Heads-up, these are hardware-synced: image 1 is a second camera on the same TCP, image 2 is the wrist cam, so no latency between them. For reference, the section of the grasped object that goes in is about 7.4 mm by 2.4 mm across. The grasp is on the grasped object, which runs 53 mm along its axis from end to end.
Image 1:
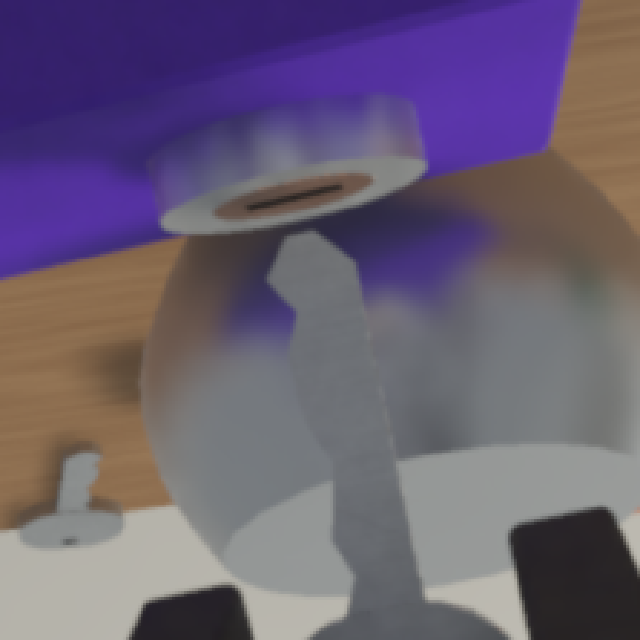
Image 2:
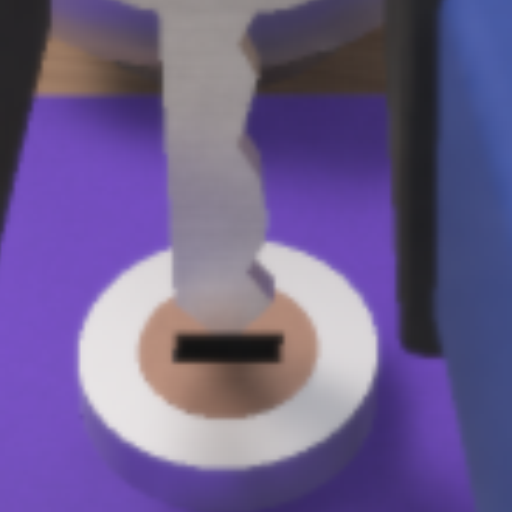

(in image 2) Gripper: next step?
It's lined up and straight, so slide it straight in.
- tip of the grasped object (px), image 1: (301, 235)
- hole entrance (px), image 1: (293, 197)
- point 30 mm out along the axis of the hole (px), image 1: (369, 559)
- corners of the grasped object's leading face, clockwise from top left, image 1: (286, 236), (313, 230), (316, 234), (290, 241)
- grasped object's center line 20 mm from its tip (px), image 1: (352, 477)
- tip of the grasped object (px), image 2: (227, 319)
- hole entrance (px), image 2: (228, 348)
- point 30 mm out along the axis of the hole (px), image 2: (218, 42)
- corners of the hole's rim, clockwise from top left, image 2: (174, 332), (283, 332), (282, 364), (172, 364)
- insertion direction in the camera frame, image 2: [0.00, 0.82, 0.57]
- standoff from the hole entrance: 3.2 mm
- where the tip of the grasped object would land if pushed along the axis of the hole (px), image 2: (228, 349)
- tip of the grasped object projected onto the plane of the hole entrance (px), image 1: (293, 196)
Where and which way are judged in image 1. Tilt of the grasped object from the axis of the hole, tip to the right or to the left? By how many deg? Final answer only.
0.1 degrees left
